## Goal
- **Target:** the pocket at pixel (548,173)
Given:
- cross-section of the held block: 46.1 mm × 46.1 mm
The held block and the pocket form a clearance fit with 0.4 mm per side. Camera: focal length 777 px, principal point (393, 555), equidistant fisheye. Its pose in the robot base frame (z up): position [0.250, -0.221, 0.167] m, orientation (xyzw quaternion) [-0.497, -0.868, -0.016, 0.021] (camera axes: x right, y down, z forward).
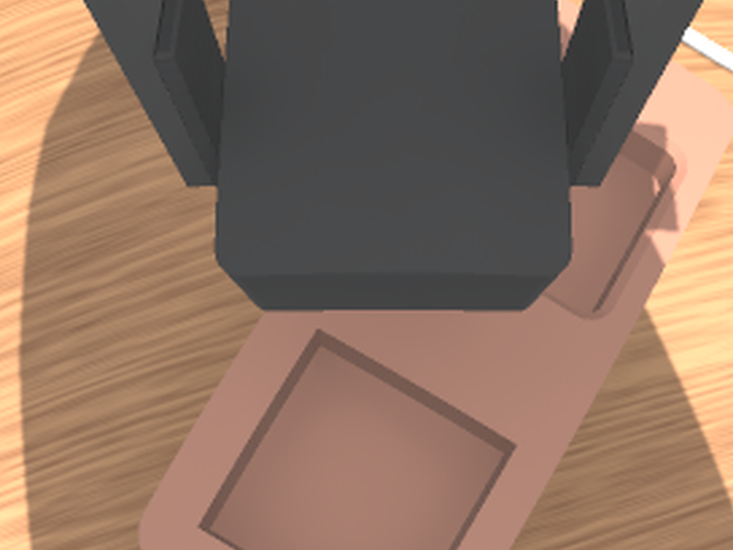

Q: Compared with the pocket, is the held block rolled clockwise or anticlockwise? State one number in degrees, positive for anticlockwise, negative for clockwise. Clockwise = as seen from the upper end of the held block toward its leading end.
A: 31

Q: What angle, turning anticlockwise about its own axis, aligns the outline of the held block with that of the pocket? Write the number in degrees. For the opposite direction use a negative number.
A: -31

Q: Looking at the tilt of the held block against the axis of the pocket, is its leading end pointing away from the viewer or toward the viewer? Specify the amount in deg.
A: Away, 8°

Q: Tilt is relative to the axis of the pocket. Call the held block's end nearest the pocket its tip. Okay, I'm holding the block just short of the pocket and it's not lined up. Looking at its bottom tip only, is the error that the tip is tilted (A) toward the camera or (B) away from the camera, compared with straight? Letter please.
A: B

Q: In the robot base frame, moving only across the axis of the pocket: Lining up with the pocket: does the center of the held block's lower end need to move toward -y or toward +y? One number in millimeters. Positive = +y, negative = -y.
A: 20

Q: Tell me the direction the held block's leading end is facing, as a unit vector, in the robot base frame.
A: [-0.13, -0.02, -0.99]

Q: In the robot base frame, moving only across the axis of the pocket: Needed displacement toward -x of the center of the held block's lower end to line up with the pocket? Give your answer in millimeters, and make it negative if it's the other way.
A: 32

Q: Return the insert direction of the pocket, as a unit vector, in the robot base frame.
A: [0.00, 0.00, -1.00]

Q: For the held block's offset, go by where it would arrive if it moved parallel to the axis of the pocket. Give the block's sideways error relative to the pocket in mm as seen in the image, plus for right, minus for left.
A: -27 mm

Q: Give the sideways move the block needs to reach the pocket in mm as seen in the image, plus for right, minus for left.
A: +27 mm

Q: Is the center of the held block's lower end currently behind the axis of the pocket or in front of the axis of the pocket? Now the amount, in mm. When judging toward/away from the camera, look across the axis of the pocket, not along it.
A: In front, 27 mm

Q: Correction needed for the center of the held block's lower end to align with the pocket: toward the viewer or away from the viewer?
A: Away

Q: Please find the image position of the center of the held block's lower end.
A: (393, 175)

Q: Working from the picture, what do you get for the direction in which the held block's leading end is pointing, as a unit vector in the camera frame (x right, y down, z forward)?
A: [0.00, -0.13, 0.99]

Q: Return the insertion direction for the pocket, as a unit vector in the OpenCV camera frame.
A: [-0.05, -0.01, 1.00]

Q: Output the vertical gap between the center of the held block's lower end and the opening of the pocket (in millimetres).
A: 28 mm

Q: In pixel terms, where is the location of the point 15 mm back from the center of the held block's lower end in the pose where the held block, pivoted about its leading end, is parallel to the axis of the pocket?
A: (398, 129)

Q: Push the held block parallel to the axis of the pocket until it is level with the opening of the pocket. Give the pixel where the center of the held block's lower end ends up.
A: (385, 240)

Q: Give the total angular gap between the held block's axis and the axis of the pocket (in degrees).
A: 8°
